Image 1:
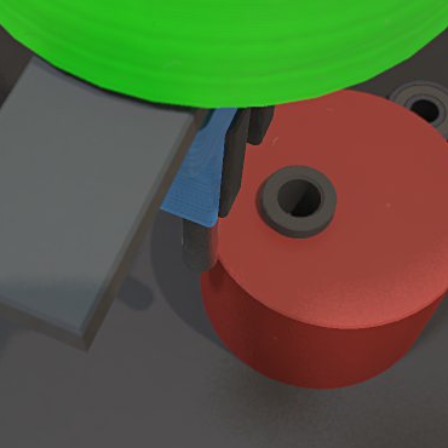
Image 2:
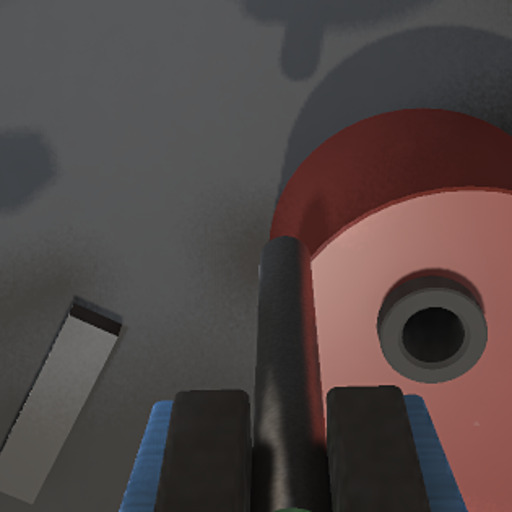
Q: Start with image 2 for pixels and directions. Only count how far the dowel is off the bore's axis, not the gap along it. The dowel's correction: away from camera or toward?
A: Away from the camera.
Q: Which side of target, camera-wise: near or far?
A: Near.
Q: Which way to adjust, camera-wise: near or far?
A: Far.
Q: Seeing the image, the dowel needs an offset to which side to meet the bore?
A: The right
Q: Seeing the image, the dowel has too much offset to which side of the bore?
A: The left
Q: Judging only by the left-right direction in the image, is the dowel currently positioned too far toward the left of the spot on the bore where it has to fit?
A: Yes
